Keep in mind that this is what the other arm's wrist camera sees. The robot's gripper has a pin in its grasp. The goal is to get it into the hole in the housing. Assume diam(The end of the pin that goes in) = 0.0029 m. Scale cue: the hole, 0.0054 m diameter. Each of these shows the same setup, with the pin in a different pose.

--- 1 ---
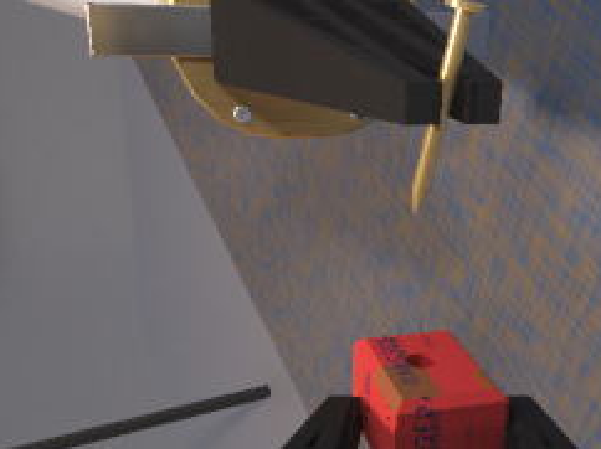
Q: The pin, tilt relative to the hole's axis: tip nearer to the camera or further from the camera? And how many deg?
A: Further, 2 degrees
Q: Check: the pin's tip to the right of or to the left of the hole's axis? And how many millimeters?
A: Left, 2.0 mm
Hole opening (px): (420, 360)
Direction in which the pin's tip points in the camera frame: [-0.24, 0.88, 0.42]

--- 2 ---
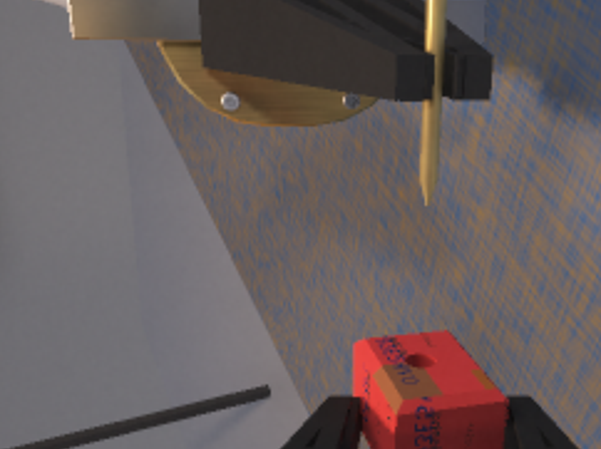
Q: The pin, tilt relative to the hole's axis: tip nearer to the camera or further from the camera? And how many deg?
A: 0 degrees
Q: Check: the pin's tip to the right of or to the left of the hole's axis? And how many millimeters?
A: 0.0 mm
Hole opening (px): (420, 360)
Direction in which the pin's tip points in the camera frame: [-0.04, 0.92, 0.40]

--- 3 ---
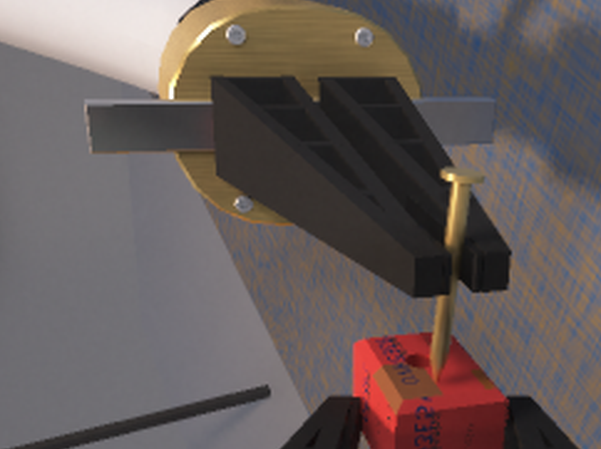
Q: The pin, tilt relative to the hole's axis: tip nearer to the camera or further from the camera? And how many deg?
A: Nearer, 3 degrees
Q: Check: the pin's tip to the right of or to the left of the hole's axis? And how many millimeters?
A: Right, 2.7 mm
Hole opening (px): (420, 360)
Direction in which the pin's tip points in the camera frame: [-0.12, 0.93, 0.35]

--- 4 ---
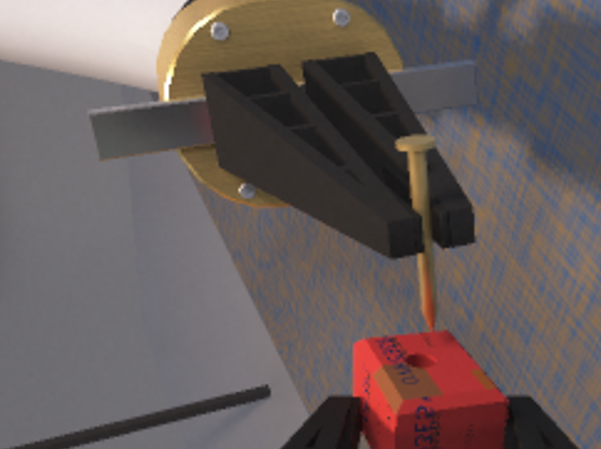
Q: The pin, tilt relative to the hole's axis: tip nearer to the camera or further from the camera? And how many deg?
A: Further, 3 degrees
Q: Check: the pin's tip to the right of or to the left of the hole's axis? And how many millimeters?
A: Right, 1.7 mm
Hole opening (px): (420, 360)
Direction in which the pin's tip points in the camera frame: [0.08, 0.90, 0.43]

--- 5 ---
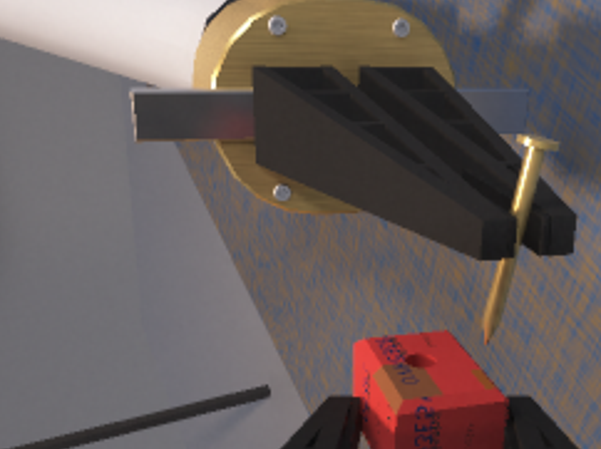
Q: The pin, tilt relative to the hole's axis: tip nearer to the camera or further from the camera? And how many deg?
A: Nearer, 4 degrees
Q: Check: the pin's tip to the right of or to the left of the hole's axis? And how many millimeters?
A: Right, 10.6 mm
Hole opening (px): (420, 360)
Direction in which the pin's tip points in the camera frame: [-0.21, 0.92, 0.34]

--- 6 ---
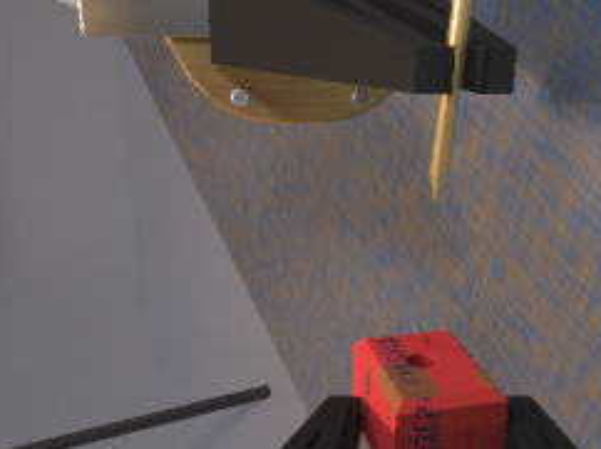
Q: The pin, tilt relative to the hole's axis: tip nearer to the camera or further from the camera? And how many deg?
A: Nearer, 1 degree
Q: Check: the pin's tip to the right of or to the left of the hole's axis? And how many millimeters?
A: Right, 1.2 mm
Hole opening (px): (420, 360)
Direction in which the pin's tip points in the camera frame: [-0.13, 0.92, 0.37]

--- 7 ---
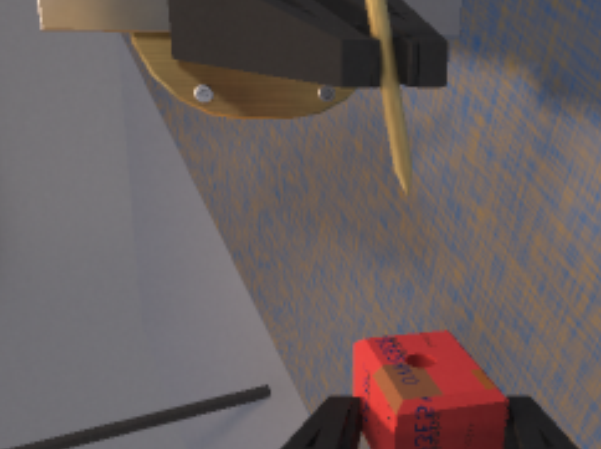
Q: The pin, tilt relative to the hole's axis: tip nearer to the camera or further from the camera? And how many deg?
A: 0 degrees
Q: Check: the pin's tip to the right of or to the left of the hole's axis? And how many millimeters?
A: Left, 3.1 mm
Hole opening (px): (420, 360)
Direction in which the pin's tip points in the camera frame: [0.15, 0.91, 0.39]

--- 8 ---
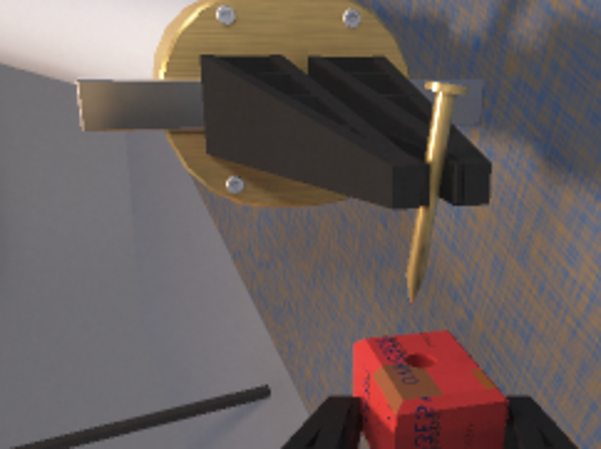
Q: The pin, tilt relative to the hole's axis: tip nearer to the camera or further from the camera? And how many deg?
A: Nearer, 5 degrees
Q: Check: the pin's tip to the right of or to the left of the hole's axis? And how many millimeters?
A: Left, 2.0 mm
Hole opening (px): (420, 360)
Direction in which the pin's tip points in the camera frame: [-0.16, 0.94, 0.31]
